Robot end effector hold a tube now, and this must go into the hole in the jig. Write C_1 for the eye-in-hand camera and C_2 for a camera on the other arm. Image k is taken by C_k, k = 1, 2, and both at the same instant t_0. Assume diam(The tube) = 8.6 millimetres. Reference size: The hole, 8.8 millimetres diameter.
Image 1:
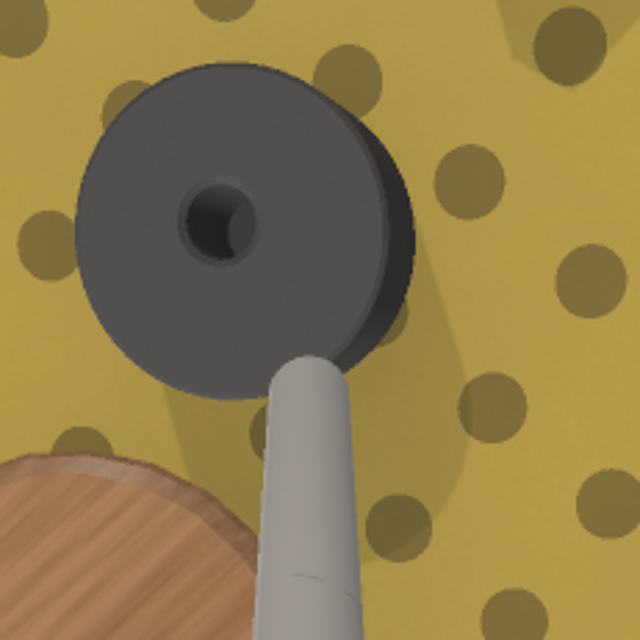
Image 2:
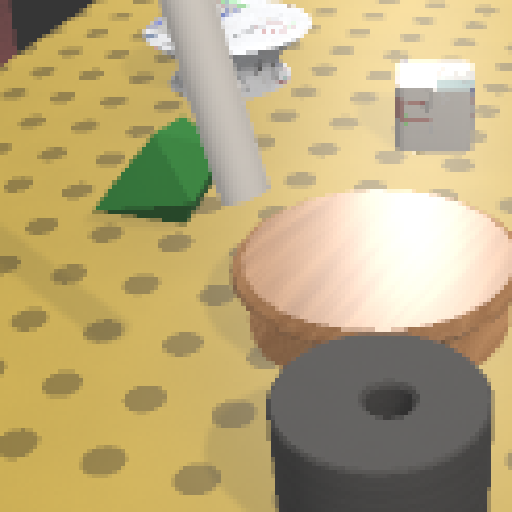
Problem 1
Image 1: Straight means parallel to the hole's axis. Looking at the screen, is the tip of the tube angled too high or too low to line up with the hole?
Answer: Too high

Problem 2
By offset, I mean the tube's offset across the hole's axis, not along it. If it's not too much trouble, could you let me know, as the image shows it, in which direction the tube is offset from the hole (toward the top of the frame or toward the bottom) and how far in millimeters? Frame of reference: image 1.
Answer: Toward the bottom of the frame, 20 mm

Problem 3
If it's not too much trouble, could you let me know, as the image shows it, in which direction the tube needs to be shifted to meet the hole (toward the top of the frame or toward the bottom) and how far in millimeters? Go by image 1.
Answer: Toward the top of the frame, 20 mm

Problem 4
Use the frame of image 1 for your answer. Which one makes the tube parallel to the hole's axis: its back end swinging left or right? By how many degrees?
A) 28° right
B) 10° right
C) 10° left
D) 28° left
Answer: C

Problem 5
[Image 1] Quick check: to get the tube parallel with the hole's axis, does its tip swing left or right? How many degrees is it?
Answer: 10° right
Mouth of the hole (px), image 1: (219,221)
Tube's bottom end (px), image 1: (309,396)
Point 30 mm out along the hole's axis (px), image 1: (155,204)
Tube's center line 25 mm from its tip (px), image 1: (308,472)
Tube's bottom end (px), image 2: (245,194)
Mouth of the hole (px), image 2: (389,399)
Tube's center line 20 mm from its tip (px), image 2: (209,78)
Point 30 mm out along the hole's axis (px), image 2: (387,245)
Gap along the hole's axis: 33 mm
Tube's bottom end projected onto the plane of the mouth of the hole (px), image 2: (259,360)
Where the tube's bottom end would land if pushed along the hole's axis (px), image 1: (357,389)
